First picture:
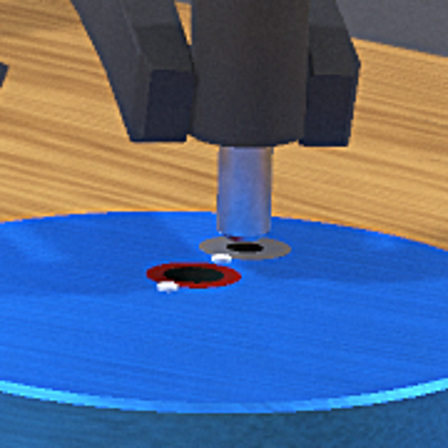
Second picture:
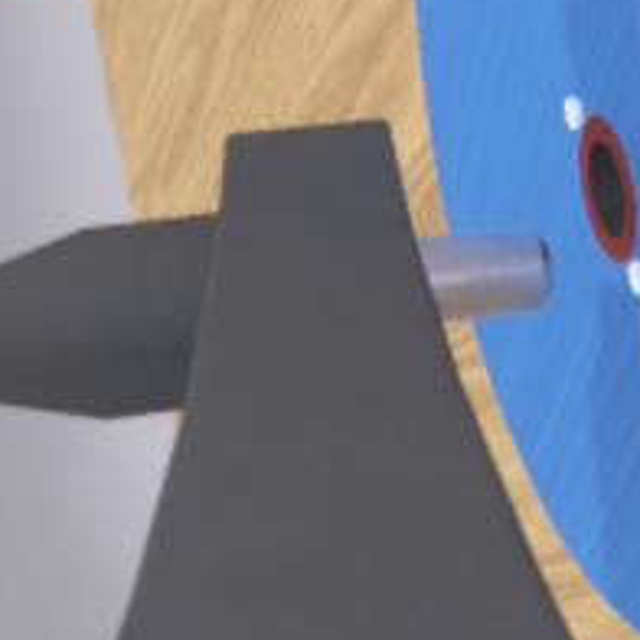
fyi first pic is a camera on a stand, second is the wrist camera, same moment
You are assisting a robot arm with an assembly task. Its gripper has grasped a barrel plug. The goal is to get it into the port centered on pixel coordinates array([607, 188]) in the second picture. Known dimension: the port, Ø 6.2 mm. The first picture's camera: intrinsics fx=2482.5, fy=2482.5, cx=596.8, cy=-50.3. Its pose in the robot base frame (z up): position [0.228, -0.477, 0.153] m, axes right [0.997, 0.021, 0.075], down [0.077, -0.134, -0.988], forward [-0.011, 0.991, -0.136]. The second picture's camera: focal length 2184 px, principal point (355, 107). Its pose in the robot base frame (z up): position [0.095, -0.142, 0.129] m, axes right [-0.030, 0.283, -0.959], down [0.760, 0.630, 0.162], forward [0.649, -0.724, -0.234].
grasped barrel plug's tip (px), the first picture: (243, 235)
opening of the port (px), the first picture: (193, 275)
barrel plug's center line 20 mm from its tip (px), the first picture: (249, 45)
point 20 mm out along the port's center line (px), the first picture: (204, 82)
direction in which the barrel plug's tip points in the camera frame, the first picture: [-0.06, 0.98, 0.20]
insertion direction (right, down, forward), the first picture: [-0.08, 0.99, 0.14]
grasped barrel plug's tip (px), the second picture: (544, 266)
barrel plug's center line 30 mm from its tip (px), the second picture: (68, 327)
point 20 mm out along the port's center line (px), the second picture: (298, 245)
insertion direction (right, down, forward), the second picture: [0.96, -0.16, 0.23]
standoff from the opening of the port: 4.2 mm
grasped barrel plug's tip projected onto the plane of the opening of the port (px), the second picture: (606, 254)
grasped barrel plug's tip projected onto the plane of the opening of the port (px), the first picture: (240, 275)

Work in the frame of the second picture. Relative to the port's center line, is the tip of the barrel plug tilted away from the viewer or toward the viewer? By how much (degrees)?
toward, 2 degrees

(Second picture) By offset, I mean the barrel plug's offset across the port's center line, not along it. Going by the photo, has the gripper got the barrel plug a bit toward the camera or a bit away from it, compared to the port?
A bit away from the camera, 2.5 mm.

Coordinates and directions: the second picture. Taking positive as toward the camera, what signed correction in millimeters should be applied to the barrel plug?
+2.5 mm

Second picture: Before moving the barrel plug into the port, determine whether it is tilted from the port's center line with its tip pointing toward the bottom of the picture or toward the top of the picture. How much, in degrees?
down, 3 degrees

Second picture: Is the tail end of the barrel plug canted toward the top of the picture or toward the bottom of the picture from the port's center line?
up
